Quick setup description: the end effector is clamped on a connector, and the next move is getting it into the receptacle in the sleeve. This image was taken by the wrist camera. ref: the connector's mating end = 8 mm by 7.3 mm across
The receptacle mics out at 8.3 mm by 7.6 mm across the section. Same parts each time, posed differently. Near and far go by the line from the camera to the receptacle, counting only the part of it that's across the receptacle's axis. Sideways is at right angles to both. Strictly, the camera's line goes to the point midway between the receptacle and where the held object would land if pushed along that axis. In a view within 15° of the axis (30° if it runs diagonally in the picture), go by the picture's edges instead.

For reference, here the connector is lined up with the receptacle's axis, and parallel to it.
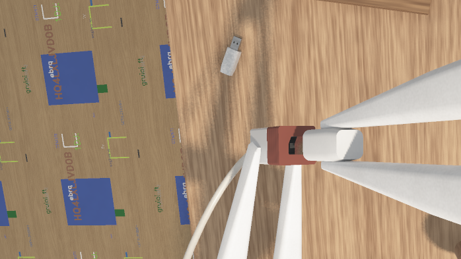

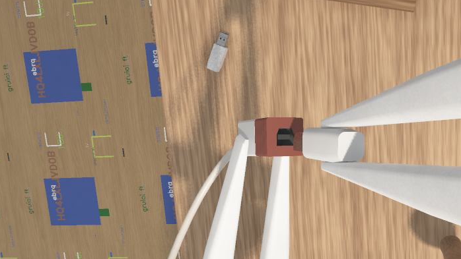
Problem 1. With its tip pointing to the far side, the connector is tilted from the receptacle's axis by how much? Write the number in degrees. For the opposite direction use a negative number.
0
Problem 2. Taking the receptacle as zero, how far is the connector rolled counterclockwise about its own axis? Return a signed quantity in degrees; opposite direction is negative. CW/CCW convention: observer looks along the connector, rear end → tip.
0
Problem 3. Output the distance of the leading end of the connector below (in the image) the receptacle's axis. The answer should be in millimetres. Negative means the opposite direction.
2.1
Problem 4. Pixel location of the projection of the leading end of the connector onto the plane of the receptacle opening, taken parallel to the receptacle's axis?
(292, 141)
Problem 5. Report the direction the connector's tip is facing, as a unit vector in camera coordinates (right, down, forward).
[-0.47, -0.08, 0.88]

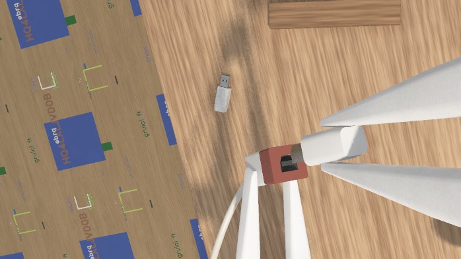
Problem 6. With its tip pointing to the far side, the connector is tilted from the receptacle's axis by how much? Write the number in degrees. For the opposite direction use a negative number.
-7
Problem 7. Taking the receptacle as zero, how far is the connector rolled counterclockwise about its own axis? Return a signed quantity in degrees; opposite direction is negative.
1
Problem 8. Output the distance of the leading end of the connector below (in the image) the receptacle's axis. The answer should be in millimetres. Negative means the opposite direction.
-2.9
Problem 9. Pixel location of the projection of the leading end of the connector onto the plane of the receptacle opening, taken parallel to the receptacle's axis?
(277, 159)
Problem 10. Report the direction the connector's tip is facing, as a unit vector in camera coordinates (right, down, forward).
[-0.53, 0.12, 0.84]

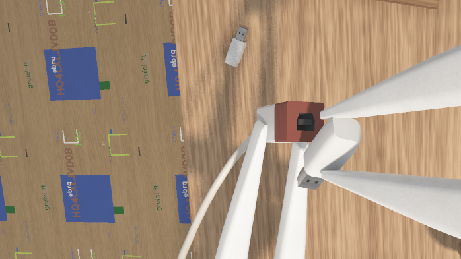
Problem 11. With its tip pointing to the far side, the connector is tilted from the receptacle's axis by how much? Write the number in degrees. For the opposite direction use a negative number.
-1
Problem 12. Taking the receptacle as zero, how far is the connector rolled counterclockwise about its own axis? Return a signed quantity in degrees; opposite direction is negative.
-12
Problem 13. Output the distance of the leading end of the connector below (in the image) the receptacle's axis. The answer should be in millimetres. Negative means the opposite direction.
24.3
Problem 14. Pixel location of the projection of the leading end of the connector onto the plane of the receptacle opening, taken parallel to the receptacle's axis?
(302, 180)
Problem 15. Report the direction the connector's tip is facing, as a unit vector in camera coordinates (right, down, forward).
[-0.39, 0.54, 0.75]

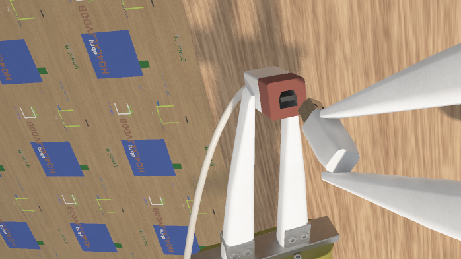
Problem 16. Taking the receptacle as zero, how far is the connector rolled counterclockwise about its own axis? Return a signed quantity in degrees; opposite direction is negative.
-31
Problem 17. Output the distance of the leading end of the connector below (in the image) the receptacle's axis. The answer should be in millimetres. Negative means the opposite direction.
-1.7
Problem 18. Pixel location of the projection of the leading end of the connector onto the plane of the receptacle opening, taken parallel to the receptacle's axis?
(293, 97)
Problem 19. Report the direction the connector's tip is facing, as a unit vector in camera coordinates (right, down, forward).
[-0.31, -0.61, 0.73]

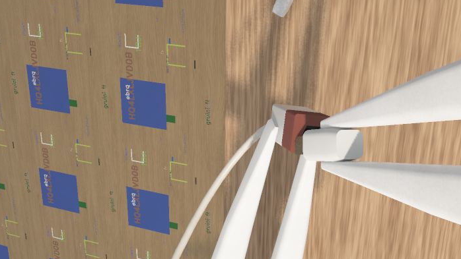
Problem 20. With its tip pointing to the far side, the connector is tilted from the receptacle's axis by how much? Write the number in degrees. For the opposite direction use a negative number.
-1
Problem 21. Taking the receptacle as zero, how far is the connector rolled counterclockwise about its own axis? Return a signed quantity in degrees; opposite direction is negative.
4
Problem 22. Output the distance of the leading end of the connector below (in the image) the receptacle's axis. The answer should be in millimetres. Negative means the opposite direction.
5.5
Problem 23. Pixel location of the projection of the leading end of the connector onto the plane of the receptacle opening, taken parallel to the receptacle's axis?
(302, 144)
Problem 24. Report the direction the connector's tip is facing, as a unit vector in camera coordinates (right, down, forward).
[-0.44, -0.01, 0.90]
